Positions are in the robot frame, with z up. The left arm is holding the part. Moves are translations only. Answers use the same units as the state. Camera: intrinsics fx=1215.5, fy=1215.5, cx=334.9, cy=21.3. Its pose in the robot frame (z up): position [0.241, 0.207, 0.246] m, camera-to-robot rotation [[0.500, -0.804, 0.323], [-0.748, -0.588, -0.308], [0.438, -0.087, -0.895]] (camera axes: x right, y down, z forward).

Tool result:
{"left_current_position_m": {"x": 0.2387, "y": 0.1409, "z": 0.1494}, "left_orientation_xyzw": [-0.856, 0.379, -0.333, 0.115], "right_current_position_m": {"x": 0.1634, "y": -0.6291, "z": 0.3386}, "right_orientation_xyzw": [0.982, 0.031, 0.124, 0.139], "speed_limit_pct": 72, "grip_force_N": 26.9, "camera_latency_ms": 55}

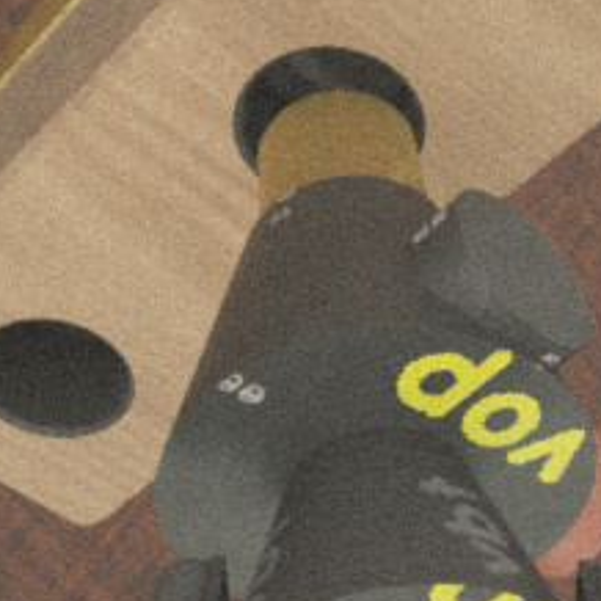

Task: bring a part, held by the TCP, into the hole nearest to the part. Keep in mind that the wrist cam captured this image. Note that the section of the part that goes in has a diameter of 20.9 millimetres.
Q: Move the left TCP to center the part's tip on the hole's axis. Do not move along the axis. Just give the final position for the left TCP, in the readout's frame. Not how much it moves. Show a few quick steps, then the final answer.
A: Now at {"x": 0.2387, "y": 0.1409, "z": 0.1494}
Move by {"x": 0.0005, "y": 0.0022, "z": 0.0005}
x: 0.2387 + 0.0005 = 0.2392
y: 0.1409 + 0.0022 = 0.1431
z: 0.1494 + 0.0005 = 0.1499
=> {"x": 0.2392, "y": 0.1431, "z": 0.1499}
